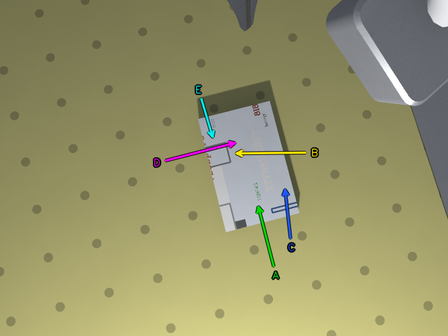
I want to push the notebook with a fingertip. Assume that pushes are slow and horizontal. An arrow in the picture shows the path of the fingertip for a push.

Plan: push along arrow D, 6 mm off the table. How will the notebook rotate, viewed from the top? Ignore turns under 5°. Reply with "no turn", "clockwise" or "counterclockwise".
clockwise
